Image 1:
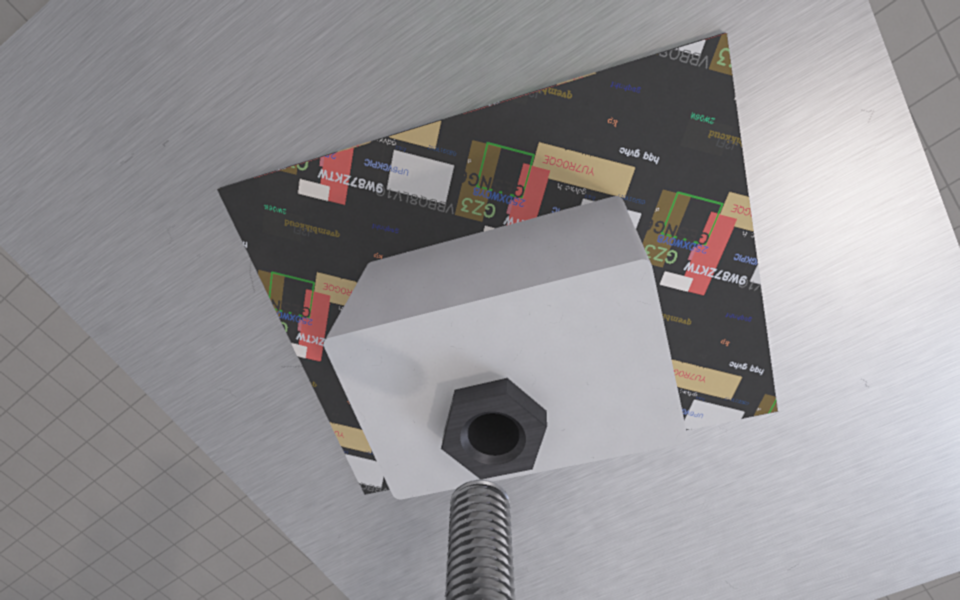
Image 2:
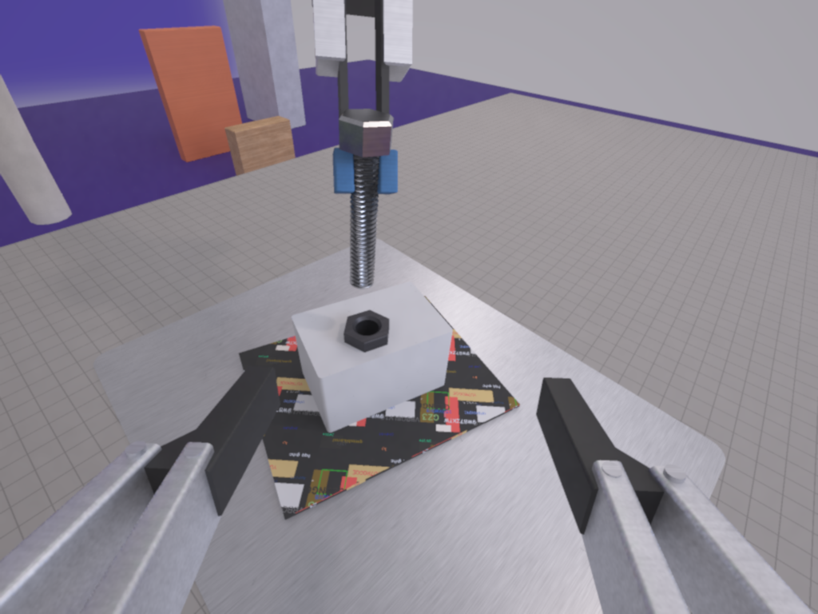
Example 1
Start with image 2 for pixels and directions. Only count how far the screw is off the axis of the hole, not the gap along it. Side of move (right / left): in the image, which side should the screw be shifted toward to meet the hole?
Right
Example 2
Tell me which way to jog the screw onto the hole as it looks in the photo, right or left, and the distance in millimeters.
Right, 2.3 millimeters
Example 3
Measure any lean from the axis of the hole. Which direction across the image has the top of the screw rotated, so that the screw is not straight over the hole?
Right
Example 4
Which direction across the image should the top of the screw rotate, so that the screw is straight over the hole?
Left
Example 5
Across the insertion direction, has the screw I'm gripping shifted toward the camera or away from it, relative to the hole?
It has shifted away from the camera.
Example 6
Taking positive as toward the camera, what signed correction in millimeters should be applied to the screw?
+5.0 mm
